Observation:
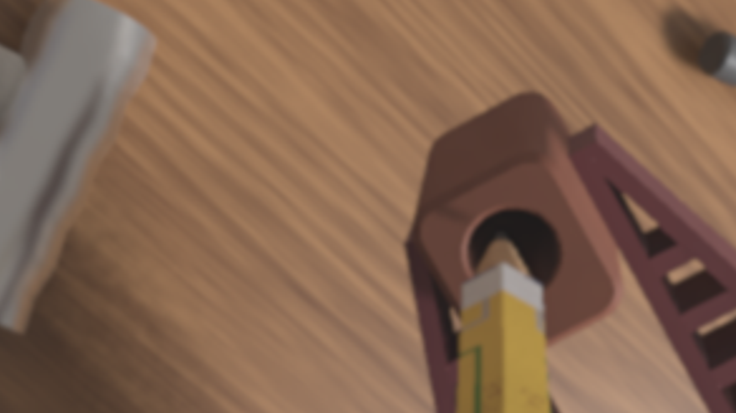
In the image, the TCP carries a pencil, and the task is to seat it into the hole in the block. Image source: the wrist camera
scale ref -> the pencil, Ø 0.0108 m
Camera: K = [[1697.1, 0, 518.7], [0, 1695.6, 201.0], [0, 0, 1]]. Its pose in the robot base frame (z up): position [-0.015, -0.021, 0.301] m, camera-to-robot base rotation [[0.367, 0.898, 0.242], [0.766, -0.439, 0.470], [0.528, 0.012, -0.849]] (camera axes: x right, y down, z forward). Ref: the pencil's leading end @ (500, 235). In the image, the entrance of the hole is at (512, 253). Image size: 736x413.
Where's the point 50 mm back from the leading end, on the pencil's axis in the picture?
(502, 391)

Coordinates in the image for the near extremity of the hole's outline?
(514, 208)

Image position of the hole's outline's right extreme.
(558, 255)

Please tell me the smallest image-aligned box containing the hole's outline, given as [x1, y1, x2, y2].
[466, 209, 558, 297]

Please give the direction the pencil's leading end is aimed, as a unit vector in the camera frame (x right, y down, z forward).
[-0.01, -0.31, 0.95]

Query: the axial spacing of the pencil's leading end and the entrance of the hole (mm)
1.1 mm

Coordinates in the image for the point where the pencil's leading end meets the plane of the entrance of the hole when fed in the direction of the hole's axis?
(500, 233)

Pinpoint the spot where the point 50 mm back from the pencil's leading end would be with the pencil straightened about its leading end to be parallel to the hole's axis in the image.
(494, 367)

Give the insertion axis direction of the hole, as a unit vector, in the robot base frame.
[0.00, 0.57, -0.82]

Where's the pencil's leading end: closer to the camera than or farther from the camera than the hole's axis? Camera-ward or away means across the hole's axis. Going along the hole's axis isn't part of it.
Closer

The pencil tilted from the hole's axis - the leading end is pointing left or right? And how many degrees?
Left, 1°

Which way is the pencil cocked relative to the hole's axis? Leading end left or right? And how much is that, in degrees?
Left, 1°

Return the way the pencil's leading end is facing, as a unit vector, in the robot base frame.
[-0.06, 0.57, -0.82]

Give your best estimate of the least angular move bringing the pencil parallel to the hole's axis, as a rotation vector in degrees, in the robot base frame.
[0, -3, -2]

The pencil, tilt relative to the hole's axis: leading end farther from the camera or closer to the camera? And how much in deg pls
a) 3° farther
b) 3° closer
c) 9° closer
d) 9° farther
b

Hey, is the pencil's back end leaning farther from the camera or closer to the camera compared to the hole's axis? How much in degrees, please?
Farther, 3°
